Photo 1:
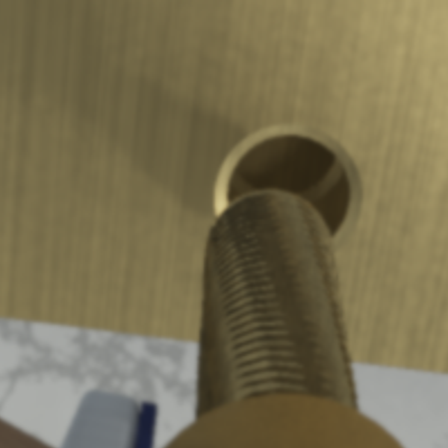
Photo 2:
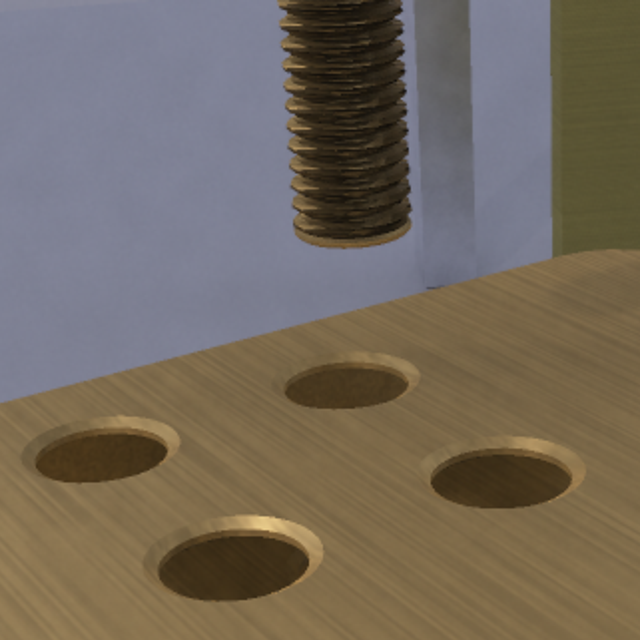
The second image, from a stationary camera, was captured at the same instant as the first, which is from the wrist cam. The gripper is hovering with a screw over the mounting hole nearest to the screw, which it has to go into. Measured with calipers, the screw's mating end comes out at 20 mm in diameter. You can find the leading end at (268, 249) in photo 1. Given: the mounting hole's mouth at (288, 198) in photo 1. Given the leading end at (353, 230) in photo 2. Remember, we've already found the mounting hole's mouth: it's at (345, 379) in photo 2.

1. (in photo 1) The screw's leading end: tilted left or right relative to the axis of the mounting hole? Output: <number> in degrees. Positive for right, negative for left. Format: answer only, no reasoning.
0
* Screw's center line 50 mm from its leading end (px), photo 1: (274, 375)
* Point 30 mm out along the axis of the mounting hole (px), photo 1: (294, 256)
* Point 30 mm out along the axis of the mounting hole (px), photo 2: (335, 207)
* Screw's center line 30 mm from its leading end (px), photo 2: (342, 46)
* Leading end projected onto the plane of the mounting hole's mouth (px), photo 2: (361, 372)
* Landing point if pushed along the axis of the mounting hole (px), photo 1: (266, 201)
